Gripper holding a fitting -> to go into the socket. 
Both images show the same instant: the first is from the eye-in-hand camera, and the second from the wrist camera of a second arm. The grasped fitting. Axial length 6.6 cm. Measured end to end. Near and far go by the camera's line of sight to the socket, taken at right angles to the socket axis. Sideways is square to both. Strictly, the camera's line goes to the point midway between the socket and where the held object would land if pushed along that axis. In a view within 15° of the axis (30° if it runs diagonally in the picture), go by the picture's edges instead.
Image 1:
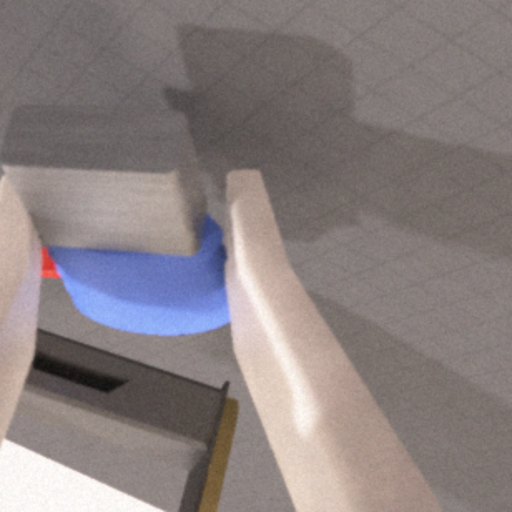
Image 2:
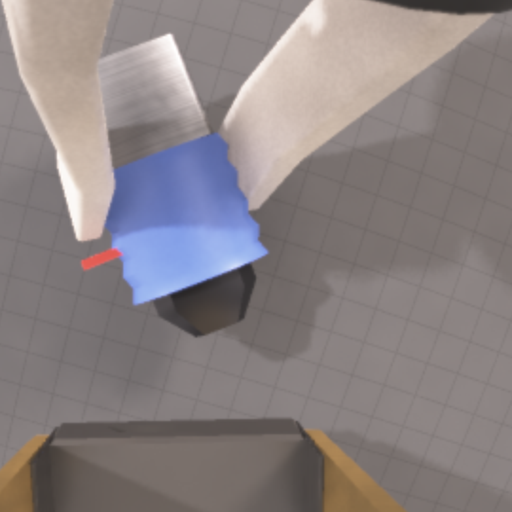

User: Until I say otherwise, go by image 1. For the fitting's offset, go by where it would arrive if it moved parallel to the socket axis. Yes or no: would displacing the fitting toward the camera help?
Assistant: Yes
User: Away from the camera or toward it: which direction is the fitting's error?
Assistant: Away from the camera.
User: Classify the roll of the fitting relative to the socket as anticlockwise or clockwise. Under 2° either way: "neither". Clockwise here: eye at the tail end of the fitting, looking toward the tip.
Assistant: Anticlockwise
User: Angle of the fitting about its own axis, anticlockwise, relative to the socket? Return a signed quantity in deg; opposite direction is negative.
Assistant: 6
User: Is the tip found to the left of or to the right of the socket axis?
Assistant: Right
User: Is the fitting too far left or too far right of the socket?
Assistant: right
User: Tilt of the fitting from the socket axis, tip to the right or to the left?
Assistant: Right
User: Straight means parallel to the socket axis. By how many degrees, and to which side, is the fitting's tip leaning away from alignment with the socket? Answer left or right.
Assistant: 20 degrees, right
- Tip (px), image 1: (165,328)
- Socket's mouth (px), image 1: (74,371)
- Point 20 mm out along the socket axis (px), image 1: (82,342)
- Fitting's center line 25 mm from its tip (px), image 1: (142,269)
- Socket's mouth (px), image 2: (158,428)
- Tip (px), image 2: (220,328)
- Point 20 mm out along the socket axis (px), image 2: (155,341)
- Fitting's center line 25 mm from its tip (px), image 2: (181,226)
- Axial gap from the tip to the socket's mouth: 21.3 mm
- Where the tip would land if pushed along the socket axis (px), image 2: (221,417)
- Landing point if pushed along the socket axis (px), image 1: (149,360)
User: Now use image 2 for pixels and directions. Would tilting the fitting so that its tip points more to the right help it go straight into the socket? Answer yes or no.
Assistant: no
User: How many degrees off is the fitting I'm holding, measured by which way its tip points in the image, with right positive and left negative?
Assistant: 20°
